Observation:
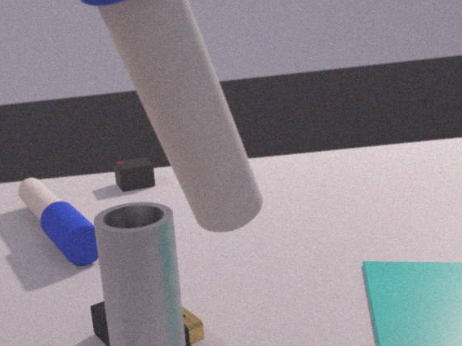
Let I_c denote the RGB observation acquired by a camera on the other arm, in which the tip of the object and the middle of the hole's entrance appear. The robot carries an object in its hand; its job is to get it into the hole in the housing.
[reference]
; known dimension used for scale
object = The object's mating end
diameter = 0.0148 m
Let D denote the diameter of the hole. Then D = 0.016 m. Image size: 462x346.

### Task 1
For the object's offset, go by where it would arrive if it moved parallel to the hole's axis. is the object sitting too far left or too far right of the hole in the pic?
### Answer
too far right

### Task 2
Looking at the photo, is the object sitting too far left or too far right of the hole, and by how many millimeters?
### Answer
Too far right, 22.7 mm

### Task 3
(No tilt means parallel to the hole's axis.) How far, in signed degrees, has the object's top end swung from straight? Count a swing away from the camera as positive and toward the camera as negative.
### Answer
-19°

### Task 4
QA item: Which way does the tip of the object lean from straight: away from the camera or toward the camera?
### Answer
The tip leans 19° away from the camera.

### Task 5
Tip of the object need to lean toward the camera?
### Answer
Yes

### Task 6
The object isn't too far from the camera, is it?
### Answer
No, it isn't.

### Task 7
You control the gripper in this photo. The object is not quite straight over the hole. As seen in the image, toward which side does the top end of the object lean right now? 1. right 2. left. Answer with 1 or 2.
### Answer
2
